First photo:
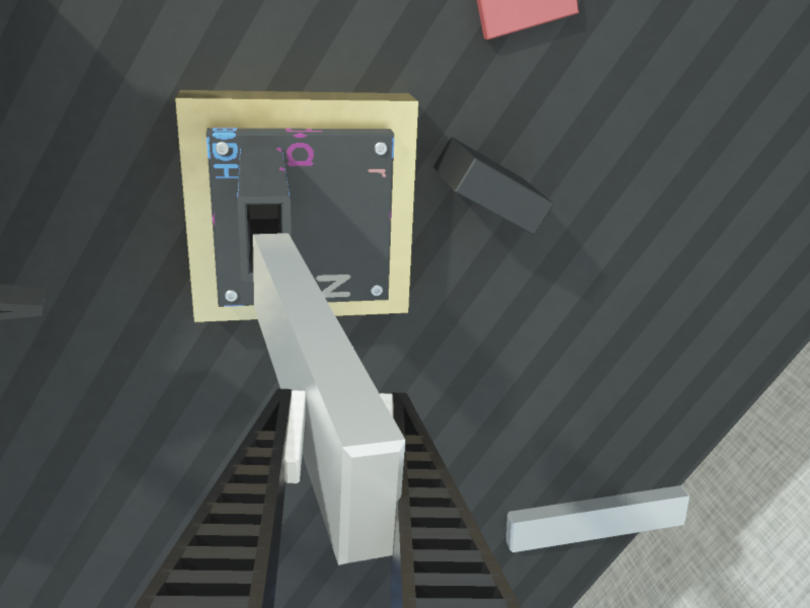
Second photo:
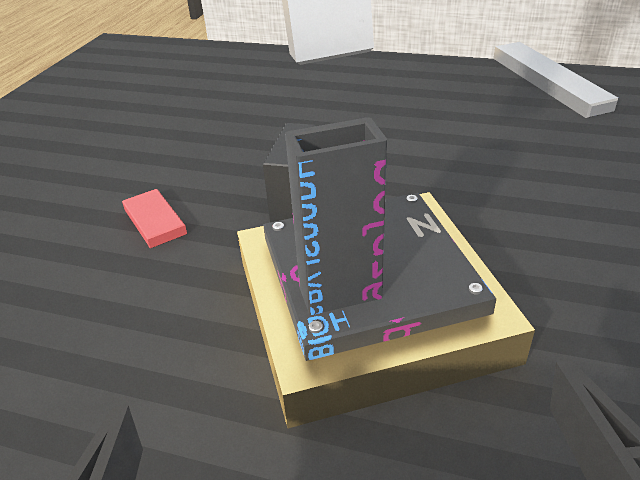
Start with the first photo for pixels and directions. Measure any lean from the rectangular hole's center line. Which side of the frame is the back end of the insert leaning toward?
Right
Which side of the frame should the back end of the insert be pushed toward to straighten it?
Left
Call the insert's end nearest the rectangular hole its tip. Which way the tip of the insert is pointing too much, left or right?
It points too much to the left.
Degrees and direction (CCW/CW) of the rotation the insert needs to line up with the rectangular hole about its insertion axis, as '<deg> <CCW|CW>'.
2 CCW
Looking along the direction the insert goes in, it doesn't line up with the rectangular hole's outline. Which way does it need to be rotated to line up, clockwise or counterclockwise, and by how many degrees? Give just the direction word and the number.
counterclockwise 2
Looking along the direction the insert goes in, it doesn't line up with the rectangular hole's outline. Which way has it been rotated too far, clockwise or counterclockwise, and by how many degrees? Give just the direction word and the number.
clockwise 2
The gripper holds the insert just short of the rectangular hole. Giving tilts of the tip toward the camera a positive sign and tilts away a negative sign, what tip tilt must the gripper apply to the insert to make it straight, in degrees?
+2°
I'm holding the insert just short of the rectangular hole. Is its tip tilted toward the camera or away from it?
Away from the camera.
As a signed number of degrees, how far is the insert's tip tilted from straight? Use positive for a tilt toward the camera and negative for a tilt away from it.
-2°
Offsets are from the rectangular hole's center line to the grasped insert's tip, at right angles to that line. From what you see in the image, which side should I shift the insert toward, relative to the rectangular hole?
The left
